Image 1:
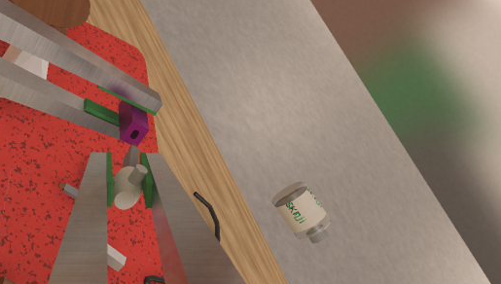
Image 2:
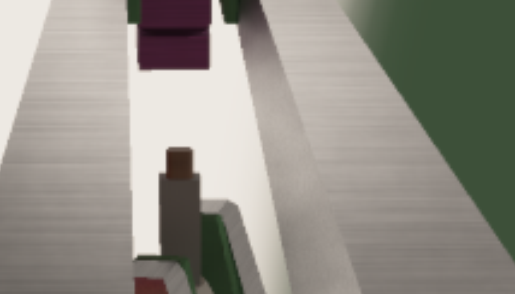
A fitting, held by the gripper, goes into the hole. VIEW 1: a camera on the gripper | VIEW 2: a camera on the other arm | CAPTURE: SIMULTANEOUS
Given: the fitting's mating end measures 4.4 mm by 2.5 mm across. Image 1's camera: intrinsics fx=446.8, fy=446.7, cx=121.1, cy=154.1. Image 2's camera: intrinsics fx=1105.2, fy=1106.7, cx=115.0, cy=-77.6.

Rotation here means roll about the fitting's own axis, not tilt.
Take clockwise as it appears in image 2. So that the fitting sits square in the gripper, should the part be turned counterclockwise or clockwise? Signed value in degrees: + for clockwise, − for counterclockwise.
27.3
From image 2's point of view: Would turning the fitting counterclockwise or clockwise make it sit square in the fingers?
Clockwise
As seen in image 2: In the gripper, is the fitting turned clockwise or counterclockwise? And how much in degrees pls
Counterclockwise, 27.3°
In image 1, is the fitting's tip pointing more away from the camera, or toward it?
Away
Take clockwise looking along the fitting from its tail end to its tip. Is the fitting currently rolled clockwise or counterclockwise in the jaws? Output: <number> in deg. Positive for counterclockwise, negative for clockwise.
-27.3
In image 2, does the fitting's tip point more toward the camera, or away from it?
Toward
